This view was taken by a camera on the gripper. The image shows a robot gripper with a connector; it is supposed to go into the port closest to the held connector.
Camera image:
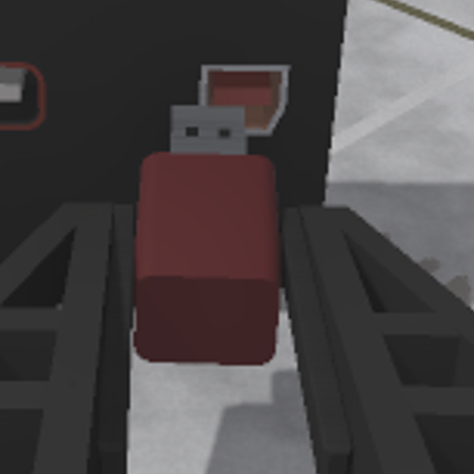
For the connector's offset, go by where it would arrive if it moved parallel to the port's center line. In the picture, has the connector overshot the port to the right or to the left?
It has overshot to the left.
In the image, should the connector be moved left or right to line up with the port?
Right
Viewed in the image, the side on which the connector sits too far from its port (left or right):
Left
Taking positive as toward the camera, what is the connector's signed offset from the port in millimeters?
-3.7 mm
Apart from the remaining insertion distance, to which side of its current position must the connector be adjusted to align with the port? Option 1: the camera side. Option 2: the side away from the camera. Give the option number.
1
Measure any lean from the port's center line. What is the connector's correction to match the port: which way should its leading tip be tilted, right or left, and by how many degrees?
Left, 2 degrees
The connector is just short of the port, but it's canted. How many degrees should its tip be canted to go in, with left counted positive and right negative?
+2°
